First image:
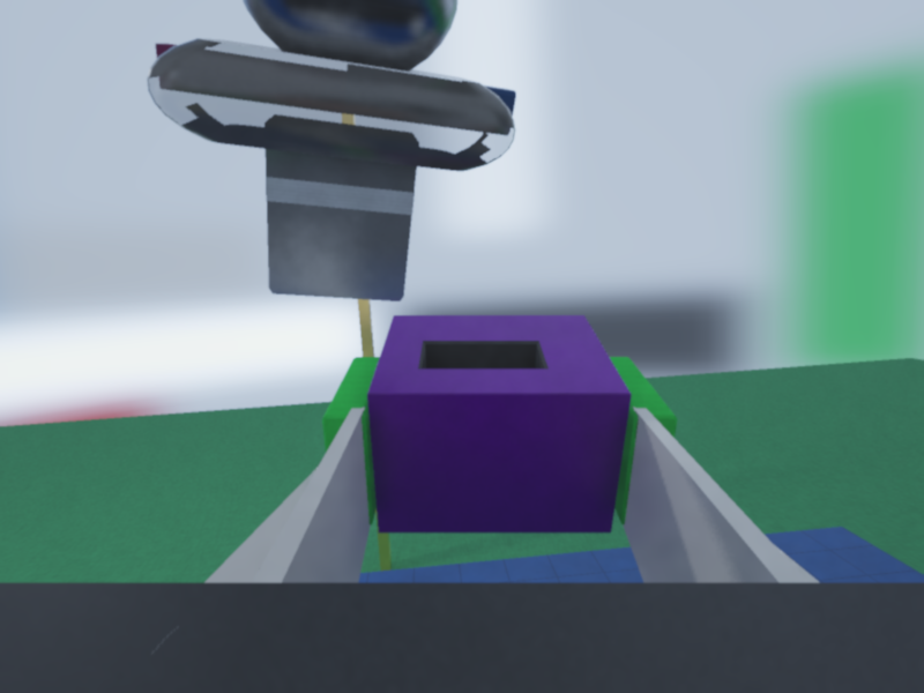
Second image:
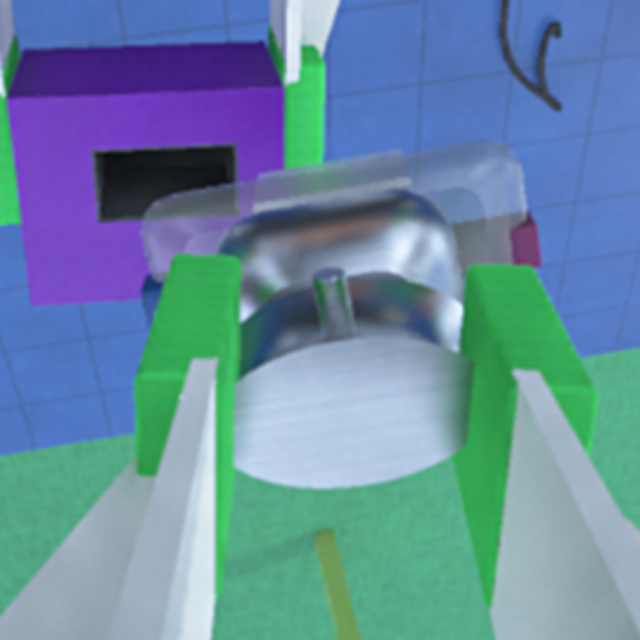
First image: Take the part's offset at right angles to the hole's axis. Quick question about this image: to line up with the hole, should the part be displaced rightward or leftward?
It should be displaced rightward.

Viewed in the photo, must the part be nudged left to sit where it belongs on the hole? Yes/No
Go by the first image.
No

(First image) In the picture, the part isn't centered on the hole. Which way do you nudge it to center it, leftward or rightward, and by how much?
Rightward, 28.2 mm

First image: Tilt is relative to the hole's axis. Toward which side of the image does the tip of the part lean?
Left

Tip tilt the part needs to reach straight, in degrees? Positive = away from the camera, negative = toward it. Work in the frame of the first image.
-5°

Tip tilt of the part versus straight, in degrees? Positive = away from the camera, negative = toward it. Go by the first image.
+5°

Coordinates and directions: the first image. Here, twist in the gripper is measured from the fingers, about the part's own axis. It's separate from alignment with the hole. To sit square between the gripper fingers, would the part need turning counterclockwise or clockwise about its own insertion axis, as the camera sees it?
Clockwise

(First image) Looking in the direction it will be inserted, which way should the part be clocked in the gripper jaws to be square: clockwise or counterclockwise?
Clockwise

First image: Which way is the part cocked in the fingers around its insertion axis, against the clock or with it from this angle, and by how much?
Against the clock, 12°

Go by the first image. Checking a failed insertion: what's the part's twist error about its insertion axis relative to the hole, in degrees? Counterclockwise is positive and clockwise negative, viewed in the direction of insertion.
10°

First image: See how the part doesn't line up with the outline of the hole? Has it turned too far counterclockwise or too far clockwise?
counterclockwise

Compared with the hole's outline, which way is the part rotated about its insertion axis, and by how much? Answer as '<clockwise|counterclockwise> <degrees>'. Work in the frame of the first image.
counterclockwise 10
